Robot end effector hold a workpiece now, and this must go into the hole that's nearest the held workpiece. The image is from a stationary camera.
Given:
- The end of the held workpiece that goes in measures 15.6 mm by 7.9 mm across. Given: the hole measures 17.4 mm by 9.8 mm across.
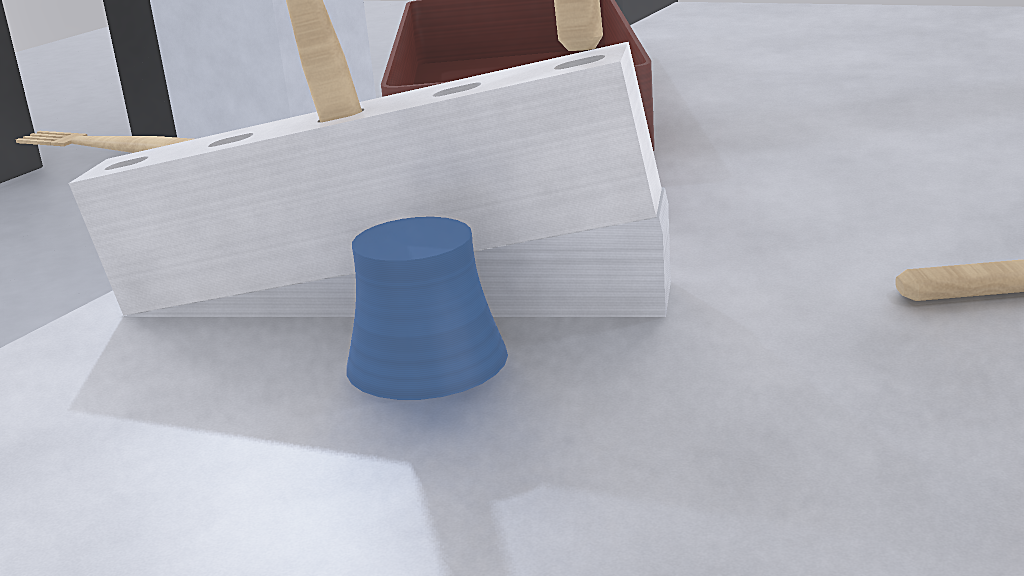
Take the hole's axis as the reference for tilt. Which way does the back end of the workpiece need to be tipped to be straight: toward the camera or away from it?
The back end needs to be tipped toward the camera.
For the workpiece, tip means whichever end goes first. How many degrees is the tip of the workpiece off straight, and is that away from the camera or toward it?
5°, toward the camera
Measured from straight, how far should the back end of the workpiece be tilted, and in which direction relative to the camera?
5°, toward the camera
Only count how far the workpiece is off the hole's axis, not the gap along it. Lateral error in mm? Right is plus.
1.7 mm
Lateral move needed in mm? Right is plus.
-1.7 mm
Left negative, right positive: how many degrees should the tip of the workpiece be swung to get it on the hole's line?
8°
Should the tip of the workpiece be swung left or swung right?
It should be swung right.
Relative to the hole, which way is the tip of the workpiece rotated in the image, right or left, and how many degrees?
Left, 8 degrees
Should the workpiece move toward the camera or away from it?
toward
